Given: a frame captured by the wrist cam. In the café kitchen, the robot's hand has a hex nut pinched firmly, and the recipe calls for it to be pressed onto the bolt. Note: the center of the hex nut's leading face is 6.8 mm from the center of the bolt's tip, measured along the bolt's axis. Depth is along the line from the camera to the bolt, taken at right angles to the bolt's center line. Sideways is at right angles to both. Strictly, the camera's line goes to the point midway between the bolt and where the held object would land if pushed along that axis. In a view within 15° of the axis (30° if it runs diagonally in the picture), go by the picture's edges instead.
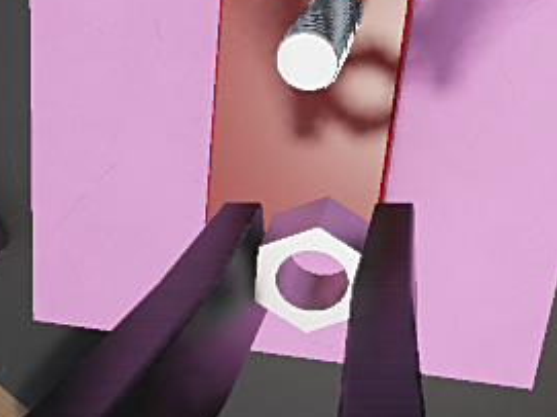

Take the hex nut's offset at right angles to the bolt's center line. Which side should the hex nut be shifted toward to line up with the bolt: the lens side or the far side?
the lens side

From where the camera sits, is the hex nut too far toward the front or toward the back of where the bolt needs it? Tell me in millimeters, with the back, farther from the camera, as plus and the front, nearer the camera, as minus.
+30.2 mm
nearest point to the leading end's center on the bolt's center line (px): (297, 77)
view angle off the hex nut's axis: 37°
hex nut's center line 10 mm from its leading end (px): (312, 280)
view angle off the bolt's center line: 26°
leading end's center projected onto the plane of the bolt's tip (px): (330, 224)
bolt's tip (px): (306, 62)

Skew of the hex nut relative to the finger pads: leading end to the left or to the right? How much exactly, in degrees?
1° left

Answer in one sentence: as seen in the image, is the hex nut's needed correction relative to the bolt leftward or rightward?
Its needed correction is leftward.

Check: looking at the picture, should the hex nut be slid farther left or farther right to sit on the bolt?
Farther left
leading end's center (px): (323, 245)
